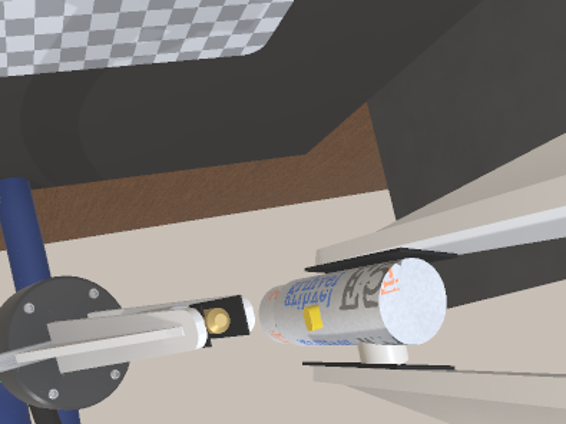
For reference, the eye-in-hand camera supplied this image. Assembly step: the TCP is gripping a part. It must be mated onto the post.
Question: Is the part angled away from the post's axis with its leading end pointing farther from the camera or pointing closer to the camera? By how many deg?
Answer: 0.0°
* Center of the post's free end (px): (221, 320)
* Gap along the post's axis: 0.0375 m
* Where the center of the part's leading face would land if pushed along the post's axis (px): (221, 320)
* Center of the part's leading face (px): (283, 314)
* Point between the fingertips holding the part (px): (328, 317)
